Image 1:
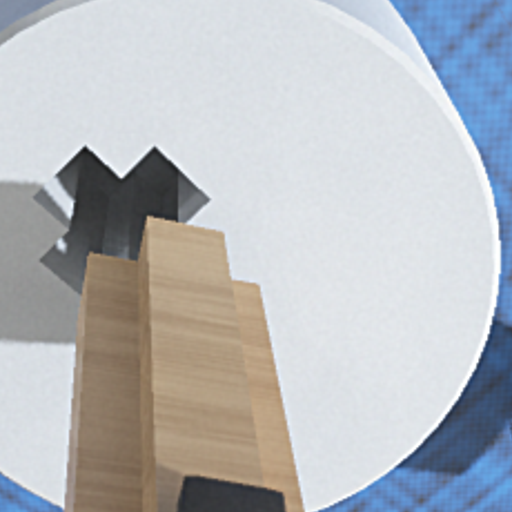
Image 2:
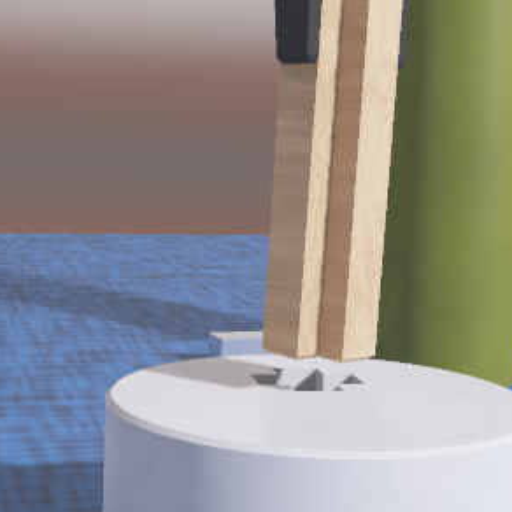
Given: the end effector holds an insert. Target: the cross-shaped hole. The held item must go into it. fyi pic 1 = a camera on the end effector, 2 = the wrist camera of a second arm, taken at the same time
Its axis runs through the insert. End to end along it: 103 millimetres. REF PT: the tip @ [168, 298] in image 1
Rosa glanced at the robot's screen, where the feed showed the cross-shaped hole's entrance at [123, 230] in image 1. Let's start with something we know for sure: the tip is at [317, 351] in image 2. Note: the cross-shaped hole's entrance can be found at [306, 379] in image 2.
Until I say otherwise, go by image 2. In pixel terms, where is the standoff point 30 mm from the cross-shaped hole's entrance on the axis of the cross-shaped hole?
[310, 274]
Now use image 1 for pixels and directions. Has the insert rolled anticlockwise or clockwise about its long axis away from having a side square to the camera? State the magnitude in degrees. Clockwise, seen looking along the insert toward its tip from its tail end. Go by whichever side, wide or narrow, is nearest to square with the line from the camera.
clockwise, 14.4°
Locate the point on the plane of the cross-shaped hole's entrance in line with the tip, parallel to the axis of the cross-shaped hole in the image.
[168, 272]
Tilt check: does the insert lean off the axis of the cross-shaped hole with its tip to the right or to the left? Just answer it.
left
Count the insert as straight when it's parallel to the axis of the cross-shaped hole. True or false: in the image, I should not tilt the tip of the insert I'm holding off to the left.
True
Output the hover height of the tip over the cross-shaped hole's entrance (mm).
10 mm
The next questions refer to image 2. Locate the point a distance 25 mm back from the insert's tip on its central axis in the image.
[323, 260]
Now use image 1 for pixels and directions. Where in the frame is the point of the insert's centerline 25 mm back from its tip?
[172, 373]
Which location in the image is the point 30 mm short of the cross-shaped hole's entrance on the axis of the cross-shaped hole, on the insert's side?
[116, 312]
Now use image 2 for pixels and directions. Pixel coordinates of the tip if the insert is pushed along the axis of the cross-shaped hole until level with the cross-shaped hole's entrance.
[315, 387]
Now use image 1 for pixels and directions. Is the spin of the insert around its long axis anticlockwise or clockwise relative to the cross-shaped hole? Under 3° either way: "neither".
anticlockwise
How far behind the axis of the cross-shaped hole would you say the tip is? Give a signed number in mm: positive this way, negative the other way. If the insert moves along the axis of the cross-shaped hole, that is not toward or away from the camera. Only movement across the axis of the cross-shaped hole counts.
7
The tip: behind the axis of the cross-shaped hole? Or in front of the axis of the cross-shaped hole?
behind
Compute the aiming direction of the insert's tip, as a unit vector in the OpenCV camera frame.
[-0.10, -0.61, 0.79]
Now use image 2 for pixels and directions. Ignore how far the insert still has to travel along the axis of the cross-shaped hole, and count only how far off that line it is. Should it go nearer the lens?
No
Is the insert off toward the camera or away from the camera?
toward the camera
